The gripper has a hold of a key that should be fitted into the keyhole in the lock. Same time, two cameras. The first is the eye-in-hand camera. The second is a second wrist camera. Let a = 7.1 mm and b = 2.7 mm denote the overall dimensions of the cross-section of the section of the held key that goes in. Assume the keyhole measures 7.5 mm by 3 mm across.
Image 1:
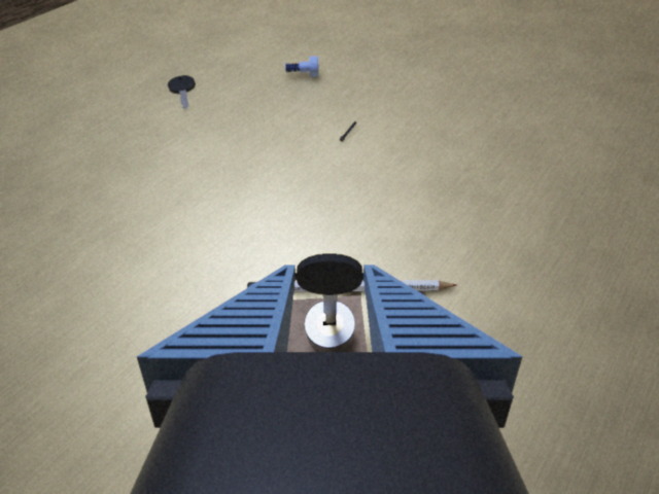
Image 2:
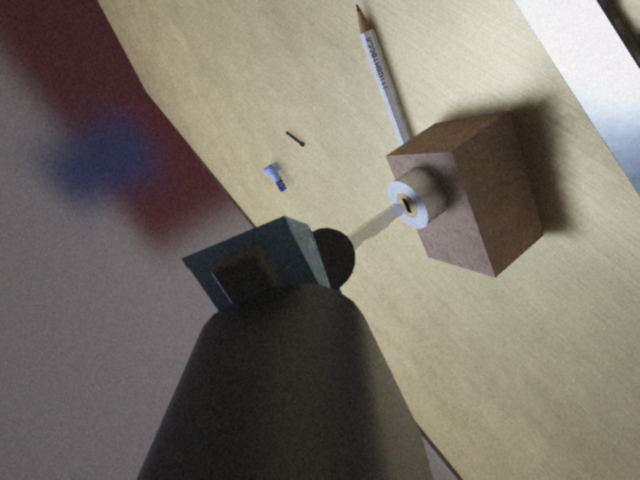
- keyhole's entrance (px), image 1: (329, 323)
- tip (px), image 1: (329, 320)
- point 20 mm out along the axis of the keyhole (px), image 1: (328, 305)
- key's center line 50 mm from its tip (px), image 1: (329, 268)
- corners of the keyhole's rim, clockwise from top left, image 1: (322, 320), (337, 319), (337, 325), (322, 326)
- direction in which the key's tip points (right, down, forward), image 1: [0.00, 0.57, 0.82]
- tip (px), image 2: (403, 206)
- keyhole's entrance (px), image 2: (406, 205)
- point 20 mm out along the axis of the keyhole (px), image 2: (373, 230)
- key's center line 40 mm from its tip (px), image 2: (333, 255)
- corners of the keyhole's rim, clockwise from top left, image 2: (401, 198), (405, 198), (412, 213), (407, 212)
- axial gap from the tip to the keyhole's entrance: 1.1 mm
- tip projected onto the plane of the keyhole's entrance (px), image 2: (405, 205)
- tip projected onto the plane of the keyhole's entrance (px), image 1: (329, 321)

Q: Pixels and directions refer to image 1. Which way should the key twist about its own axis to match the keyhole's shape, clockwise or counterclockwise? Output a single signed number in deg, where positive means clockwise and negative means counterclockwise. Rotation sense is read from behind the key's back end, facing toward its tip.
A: -3

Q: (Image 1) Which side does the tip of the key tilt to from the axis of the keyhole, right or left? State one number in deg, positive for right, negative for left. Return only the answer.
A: -1

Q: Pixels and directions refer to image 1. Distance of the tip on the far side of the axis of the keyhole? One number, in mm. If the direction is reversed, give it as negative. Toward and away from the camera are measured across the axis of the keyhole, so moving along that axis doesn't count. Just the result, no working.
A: 0.8

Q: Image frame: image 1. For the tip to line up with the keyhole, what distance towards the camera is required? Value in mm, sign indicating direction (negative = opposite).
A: 0.8

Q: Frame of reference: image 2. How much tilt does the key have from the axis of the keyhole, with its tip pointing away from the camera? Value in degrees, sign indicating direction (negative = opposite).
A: 0
